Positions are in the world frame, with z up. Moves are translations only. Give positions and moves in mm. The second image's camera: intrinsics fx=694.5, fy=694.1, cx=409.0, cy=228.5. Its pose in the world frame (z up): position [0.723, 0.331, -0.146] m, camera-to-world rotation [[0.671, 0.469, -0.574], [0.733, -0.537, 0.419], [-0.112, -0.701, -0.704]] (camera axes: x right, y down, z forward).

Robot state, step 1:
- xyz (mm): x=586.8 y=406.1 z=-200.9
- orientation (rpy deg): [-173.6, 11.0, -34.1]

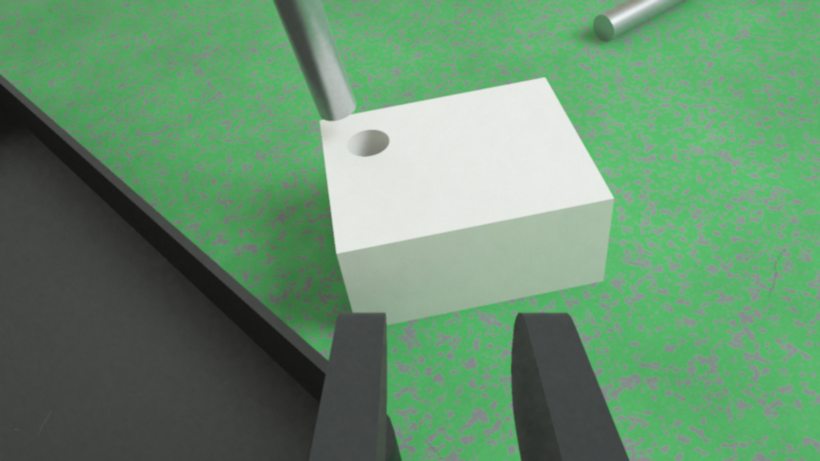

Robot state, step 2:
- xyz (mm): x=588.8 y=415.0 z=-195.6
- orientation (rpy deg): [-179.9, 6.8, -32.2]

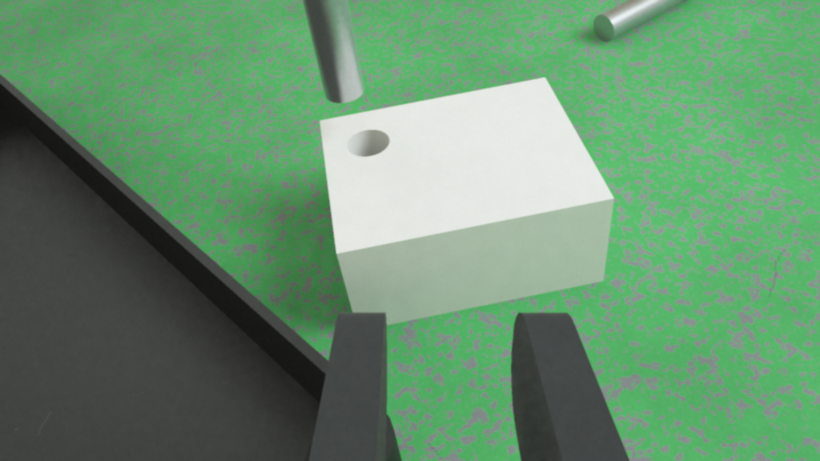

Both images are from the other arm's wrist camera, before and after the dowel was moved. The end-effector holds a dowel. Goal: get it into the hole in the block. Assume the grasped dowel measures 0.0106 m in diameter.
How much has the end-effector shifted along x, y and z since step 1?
x=2.0 y=8.9 z=5.3
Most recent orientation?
[-179.9, 6.8, -32.2]
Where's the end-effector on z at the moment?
-195.6
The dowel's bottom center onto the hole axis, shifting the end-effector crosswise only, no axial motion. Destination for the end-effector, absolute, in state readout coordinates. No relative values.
x=596.1 y=414.5 z=-195.6
